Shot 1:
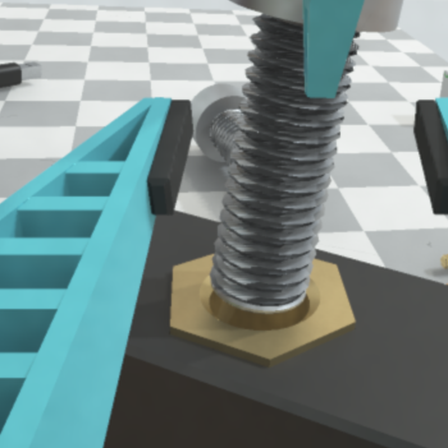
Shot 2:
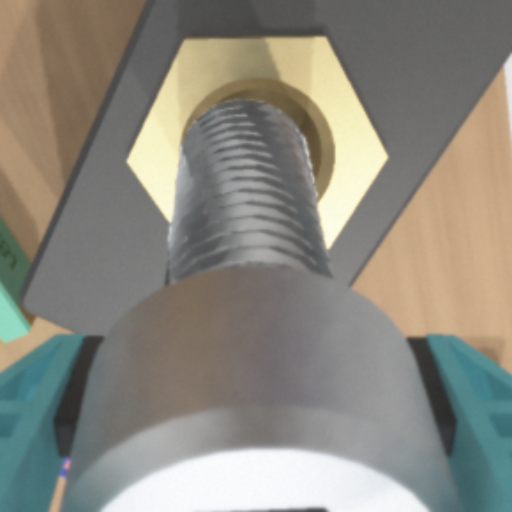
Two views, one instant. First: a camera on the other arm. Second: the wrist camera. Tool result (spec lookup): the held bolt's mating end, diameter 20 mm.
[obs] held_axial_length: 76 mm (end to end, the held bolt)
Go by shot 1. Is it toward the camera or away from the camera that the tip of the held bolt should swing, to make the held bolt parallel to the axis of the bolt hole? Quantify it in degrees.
Away, 2 degrees
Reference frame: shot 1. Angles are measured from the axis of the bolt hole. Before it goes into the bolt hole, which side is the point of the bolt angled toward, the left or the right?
It's angled toward the left.
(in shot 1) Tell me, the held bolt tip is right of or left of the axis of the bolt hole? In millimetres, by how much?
Left, 0.6 mm
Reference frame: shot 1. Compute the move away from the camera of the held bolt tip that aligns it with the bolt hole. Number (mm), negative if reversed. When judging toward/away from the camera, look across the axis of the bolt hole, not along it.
2.2
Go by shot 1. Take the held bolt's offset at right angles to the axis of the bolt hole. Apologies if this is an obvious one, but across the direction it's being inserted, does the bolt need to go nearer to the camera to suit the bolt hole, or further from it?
further
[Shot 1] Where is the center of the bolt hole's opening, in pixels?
[260, 292]
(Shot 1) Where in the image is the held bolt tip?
[258, 287]
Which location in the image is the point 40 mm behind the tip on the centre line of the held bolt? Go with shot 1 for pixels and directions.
[294, 98]
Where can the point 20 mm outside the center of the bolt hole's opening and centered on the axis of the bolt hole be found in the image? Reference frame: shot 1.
[266, 205]
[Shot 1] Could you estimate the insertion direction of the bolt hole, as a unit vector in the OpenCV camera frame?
[-0.08, 0.94, 0.34]
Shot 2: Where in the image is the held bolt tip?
[243, 159]
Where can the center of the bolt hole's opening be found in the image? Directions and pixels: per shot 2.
[257, 159]
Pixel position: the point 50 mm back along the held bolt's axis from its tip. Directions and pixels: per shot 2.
[252, 362]
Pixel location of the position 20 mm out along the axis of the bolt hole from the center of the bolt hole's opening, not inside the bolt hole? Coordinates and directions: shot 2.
[257, 204]
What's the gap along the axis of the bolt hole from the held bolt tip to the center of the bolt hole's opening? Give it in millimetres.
2.7 mm
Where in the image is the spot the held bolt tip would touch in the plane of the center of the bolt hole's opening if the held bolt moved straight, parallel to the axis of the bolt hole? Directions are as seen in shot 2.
[244, 154]
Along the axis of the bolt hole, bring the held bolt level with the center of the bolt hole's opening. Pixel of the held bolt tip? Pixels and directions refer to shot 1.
[257, 298]
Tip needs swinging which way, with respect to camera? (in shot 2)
Away from the camera.
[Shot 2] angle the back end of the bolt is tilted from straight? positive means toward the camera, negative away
-6°
